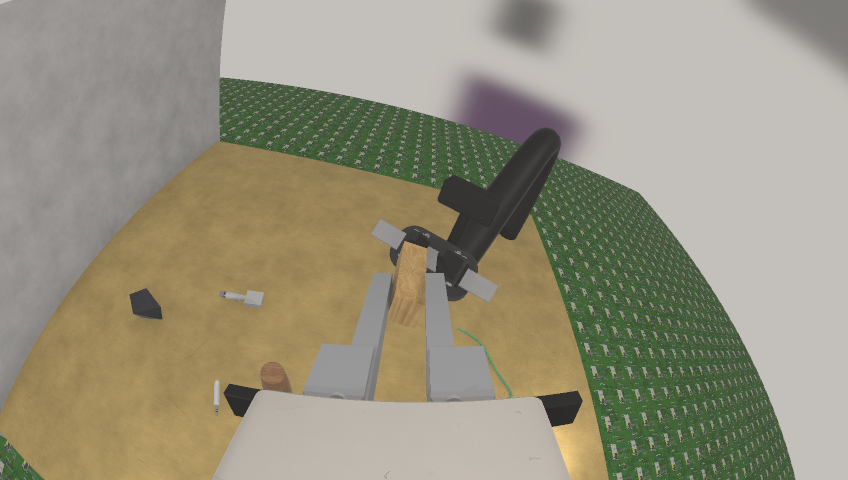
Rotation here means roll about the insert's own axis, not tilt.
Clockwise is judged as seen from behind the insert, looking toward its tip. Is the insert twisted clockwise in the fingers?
yes
